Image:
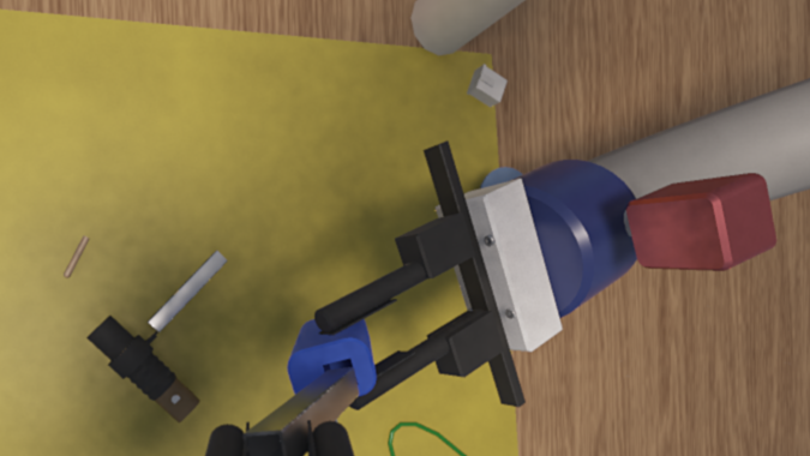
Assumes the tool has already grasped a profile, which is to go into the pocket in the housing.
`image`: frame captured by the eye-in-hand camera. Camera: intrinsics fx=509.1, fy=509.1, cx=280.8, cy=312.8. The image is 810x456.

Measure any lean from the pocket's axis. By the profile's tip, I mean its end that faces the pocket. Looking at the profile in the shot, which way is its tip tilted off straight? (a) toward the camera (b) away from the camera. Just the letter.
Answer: b
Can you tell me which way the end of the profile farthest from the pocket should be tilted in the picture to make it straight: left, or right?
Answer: Right
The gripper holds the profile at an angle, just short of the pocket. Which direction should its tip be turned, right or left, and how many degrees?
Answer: Left, 14.9 degrees
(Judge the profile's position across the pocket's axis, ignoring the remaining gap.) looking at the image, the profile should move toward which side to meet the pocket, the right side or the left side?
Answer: the left side
